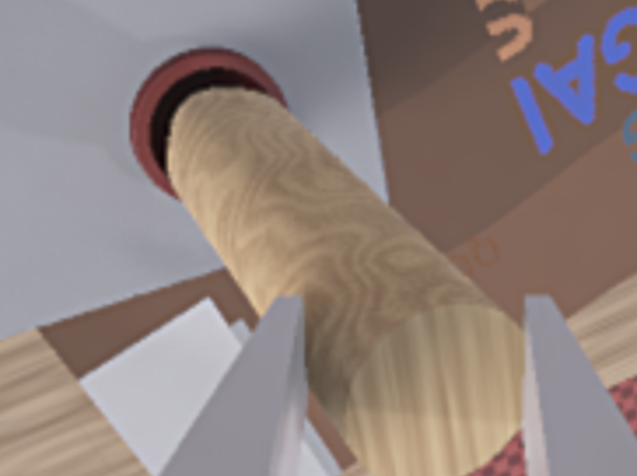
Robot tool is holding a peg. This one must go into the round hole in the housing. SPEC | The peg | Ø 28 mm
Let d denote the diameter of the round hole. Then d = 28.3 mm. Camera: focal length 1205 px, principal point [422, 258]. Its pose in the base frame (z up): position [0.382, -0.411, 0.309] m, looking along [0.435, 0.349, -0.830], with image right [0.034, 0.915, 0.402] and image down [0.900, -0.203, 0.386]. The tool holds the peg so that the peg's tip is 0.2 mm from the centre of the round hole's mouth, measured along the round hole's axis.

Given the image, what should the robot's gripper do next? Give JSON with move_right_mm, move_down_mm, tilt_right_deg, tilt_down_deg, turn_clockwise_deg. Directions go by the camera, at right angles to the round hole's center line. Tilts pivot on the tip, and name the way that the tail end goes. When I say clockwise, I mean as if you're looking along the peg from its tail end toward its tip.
{"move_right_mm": 0.0, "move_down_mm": 0.0, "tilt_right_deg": 0, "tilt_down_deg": 0, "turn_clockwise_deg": 0}

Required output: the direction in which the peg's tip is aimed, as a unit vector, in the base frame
[-0.01, 0.00, -1.00]

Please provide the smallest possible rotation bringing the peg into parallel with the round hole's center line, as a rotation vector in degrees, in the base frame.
[0, 0, 0]

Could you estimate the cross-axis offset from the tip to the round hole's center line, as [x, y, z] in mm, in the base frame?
[0.0, 0.0, 0.0]
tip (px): [214, 131]
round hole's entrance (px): [214, 131]
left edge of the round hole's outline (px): [148, 140]
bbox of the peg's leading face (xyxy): [171, 89, 256, 172]
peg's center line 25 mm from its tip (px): [247, 170]
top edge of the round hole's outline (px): [209, 67]
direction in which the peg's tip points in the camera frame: [-0.40, -0.39, 0.83]
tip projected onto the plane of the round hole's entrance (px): [214, 131]
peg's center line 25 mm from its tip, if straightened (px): [247, 169]
